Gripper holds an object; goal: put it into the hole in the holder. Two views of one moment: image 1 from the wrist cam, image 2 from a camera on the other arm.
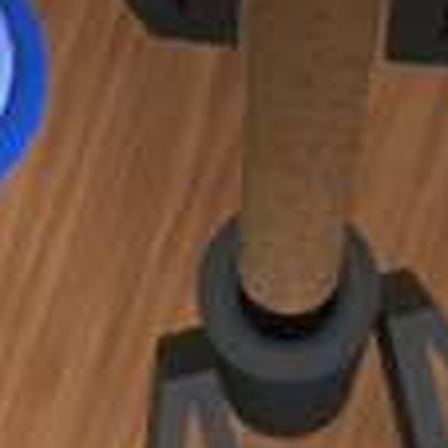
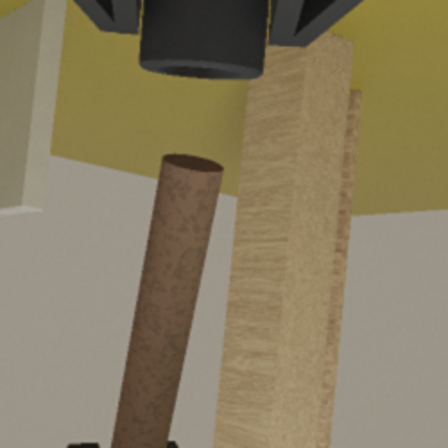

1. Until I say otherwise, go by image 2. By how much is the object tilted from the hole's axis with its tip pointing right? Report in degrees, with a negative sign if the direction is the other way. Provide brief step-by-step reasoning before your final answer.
Tip at (193, 162)
30 mm back along its center line: (149, 388)
If it were straight, that would be at (173, 414)
The difference has a component of 26.1 px left
At about 8.04 px/mm, that's 26.1 / 8.04 = 3.2 mm
Its rear end leans asin(3.2 / 30) = 6° that way, so its tip points right
=> +6
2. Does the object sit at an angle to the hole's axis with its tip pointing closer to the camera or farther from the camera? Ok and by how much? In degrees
closer, 14°
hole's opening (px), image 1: (288, 290)
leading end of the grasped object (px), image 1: (289, 266)
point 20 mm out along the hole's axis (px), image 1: (289, 240)
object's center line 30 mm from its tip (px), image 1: (311, 37)
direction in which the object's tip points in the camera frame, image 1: [-0.02, 0.26, 0.97]
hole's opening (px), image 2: (200, 72)
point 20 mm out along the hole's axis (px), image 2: (186, 247)
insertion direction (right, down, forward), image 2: [0.08, -0.99, -0.14]
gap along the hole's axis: 10.2 mm
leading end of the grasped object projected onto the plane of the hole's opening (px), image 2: (200, 72)
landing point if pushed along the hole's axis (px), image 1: (288, 290)
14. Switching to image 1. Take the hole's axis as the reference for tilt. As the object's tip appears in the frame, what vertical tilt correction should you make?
Tip tilted up
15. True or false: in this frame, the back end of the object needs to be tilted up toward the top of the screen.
False
